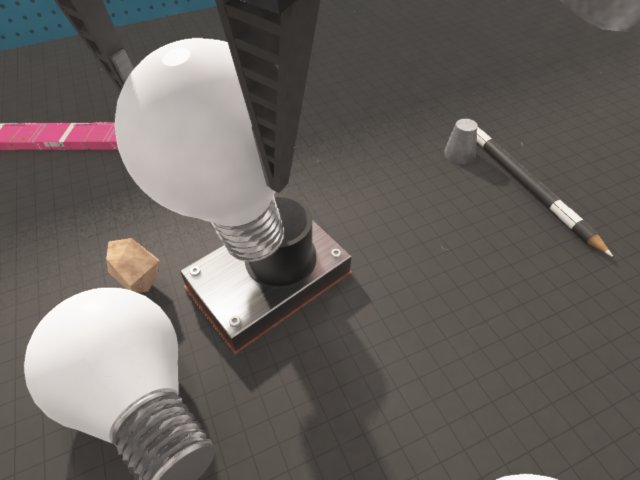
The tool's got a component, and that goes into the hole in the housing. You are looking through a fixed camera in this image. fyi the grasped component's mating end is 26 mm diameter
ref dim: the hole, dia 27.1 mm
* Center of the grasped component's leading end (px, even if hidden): (255, 237)
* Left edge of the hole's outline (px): (246, 223)
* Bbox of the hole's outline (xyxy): [246, 197, 307, 243]
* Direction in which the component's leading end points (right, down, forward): [0.13, 0.56, 0.82]
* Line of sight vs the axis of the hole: 41°
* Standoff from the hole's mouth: 3.1 mm
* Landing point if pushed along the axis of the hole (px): (255, 241)
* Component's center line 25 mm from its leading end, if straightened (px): (248, 195)

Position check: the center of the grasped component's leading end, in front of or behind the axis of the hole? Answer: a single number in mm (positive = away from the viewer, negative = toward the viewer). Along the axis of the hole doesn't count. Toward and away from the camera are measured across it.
-11.1

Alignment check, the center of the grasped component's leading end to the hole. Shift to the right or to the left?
Right

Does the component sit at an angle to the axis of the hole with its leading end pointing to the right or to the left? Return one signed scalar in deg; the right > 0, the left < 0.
9

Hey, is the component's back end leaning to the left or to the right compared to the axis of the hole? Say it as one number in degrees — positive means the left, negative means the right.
9
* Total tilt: 9°
